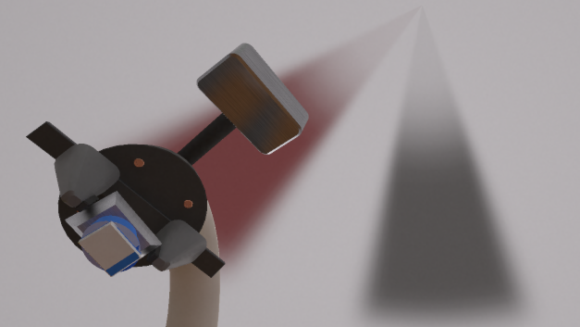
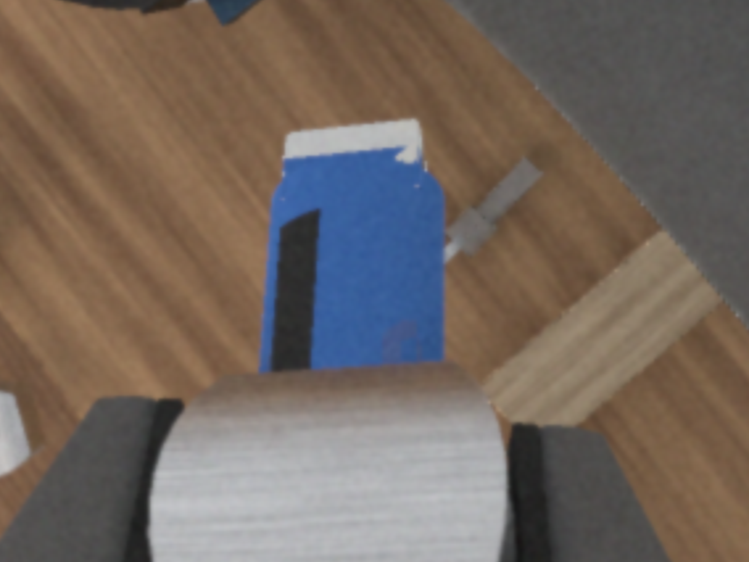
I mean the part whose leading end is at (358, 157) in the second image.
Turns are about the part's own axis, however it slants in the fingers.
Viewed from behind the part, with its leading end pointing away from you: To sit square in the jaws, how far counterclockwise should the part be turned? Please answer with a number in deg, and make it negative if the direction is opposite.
-11

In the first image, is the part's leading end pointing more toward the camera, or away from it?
Toward

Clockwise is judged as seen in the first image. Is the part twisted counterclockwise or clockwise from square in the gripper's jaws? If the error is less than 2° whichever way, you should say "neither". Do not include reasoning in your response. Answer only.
Clockwise

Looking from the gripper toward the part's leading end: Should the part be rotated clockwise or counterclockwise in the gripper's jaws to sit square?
Clockwise
